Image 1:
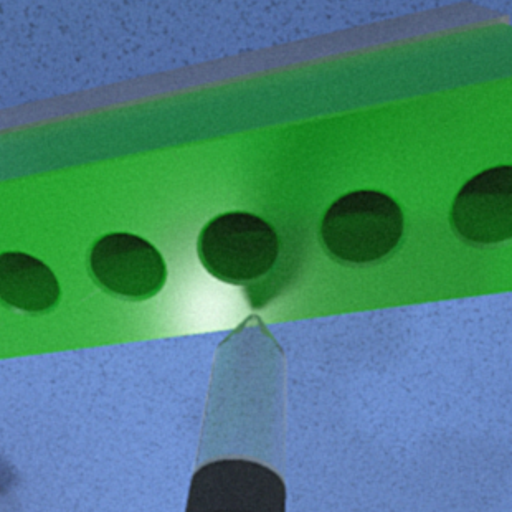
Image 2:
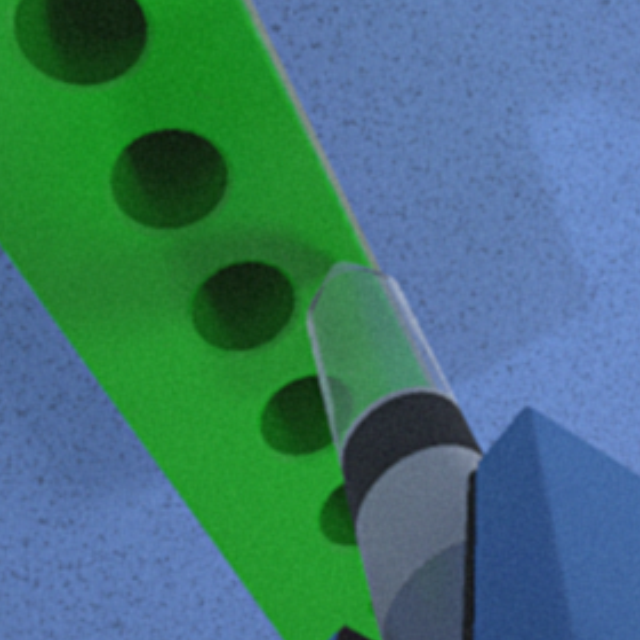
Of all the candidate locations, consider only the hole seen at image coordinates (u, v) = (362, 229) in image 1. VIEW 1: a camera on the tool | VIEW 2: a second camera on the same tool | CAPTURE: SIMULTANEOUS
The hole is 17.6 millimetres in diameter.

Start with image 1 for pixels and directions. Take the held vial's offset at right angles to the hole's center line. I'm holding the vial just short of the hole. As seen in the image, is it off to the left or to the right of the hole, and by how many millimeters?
To the left, 25.6 mm
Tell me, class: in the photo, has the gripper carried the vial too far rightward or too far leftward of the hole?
It has carried it too far leftward.
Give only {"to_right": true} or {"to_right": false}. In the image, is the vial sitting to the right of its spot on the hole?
{"to_right": false}
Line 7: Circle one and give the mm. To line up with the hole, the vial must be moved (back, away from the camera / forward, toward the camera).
Forward, toward the camera, 20.7 mm
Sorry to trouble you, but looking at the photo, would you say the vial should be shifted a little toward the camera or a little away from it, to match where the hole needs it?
toward
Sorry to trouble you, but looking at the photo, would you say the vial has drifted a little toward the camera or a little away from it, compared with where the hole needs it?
away
